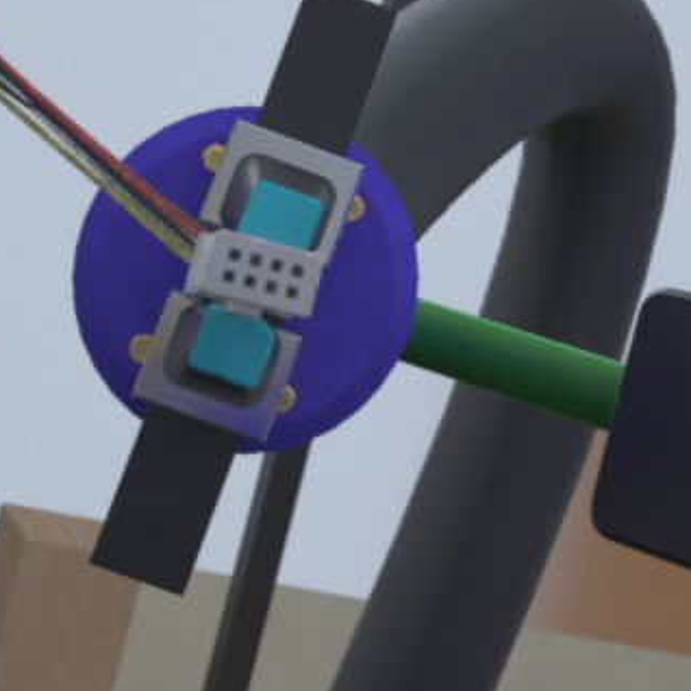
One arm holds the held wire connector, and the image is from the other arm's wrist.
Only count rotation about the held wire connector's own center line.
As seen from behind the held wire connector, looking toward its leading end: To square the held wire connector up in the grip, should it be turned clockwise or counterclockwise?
Counterclockwise
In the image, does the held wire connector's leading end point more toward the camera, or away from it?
Toward
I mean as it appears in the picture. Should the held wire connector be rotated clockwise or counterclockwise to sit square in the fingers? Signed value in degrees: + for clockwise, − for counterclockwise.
6
